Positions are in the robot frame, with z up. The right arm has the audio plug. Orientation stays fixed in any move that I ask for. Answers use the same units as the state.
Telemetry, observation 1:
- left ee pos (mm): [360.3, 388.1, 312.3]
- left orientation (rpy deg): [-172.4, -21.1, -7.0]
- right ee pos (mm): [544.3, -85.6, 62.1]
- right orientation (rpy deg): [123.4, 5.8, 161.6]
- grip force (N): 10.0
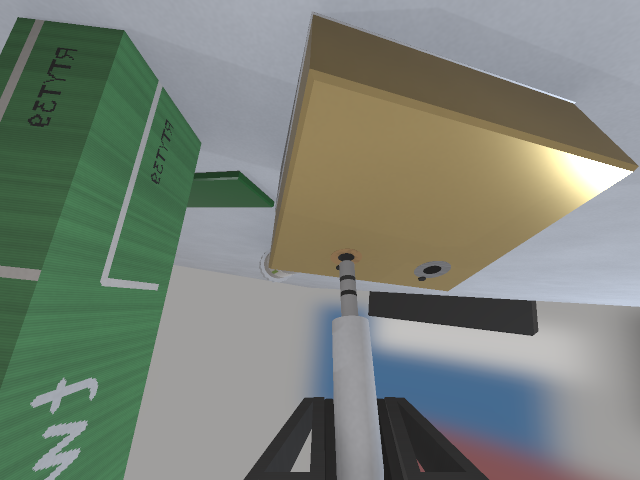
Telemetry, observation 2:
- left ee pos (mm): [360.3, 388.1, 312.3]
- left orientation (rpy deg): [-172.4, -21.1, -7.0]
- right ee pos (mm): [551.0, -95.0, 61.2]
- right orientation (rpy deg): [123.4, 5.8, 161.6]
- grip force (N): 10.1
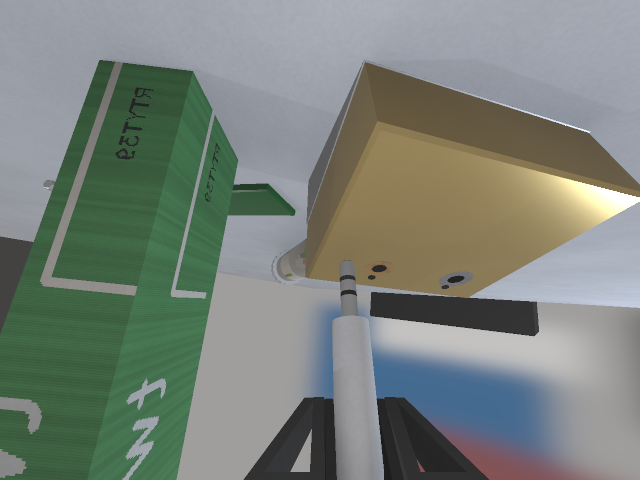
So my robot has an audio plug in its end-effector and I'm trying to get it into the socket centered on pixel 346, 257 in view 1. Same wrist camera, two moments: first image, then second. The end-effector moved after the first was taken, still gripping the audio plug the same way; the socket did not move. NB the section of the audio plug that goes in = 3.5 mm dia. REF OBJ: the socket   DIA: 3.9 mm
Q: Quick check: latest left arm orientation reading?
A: [-172.4, -21.1, -7.0]
